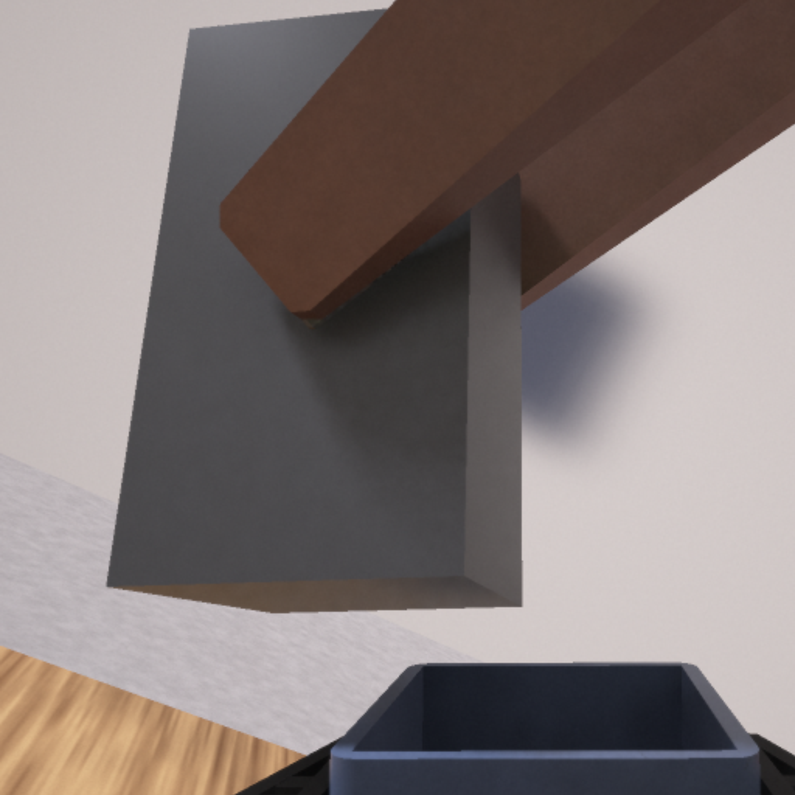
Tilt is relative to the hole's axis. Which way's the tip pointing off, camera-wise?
Toward the camera.

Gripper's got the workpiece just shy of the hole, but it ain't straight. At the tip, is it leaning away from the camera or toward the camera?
Toward

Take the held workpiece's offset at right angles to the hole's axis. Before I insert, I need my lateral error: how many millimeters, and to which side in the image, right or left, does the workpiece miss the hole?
25.6 mm, left

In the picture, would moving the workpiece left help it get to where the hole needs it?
No

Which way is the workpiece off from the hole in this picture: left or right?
left
